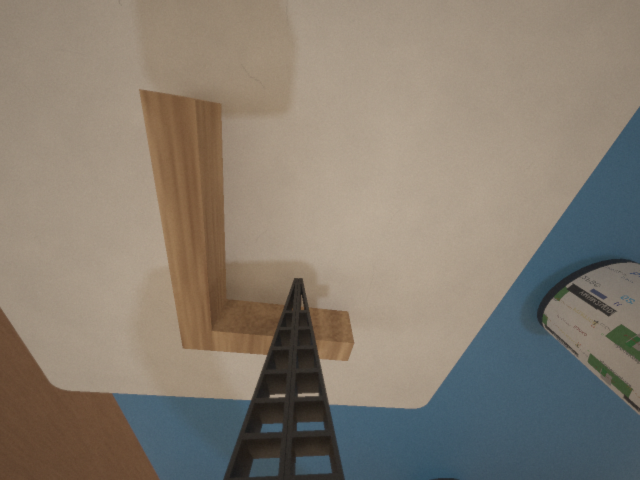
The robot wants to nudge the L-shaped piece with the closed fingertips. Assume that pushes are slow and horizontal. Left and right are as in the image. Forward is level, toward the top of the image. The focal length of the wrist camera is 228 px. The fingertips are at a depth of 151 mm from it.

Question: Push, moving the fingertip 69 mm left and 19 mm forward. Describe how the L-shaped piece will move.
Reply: It slides along with almost no turn.

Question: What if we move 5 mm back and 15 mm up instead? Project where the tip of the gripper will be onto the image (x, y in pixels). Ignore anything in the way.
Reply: [298, 306]

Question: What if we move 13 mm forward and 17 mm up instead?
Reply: [296, 286]
